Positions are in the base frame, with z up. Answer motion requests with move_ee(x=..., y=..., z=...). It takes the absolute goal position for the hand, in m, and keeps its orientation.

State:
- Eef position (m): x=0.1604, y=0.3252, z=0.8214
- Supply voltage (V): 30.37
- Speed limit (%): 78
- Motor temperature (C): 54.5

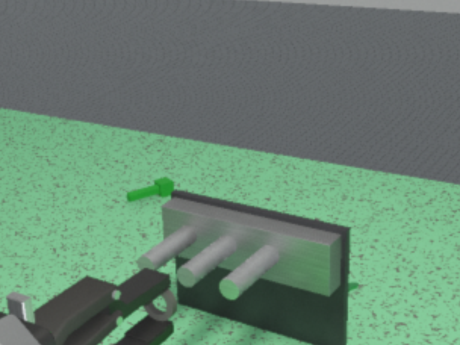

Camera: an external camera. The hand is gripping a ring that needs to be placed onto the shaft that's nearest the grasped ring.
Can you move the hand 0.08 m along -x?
move_ee(x=0.0804, y=0.3252, z=0.8214)
